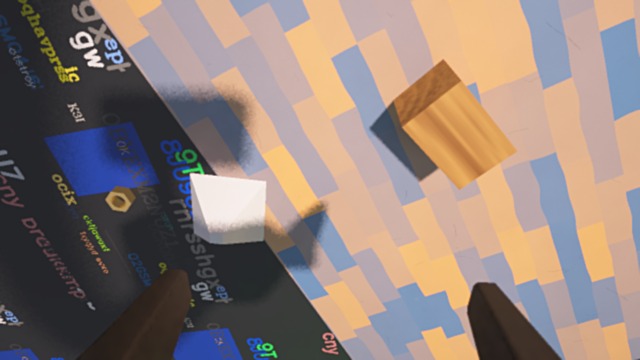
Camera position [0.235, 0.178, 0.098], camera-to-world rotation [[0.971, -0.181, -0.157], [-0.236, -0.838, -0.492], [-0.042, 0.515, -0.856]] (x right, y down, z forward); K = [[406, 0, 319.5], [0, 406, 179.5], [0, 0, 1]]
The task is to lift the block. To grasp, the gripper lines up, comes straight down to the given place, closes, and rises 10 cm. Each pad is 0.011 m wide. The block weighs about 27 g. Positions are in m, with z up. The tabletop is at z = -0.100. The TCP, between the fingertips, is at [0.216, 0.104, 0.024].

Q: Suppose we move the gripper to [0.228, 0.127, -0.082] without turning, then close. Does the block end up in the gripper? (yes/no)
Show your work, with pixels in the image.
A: Open fingertips: [269, 68] and [429, 72]
Their height above the table: 0.018 m
Way in: a finger hits the block at [444, 94].
Answer: no
